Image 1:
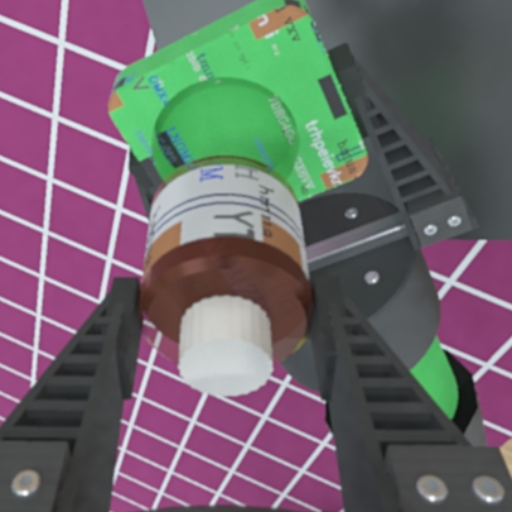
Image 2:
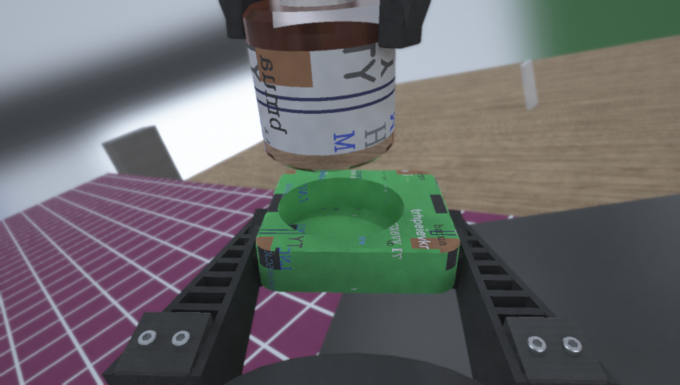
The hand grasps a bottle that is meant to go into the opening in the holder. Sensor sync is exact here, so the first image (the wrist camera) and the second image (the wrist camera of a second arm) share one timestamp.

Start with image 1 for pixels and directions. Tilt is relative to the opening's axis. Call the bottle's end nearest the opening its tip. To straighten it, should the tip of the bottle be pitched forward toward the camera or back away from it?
The tip should be pitched back away from the camera.
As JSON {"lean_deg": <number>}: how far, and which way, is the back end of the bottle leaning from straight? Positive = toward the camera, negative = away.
{"lean_deg": -5}
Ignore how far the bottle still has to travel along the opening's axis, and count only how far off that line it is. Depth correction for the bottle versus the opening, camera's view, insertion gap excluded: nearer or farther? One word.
nearer
